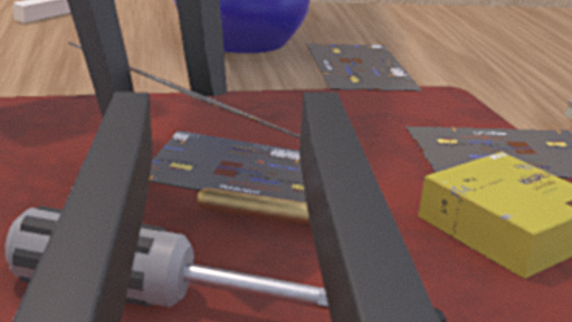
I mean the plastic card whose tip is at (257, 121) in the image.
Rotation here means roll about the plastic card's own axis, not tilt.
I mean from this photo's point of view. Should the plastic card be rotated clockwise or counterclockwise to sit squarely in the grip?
counterclockwise
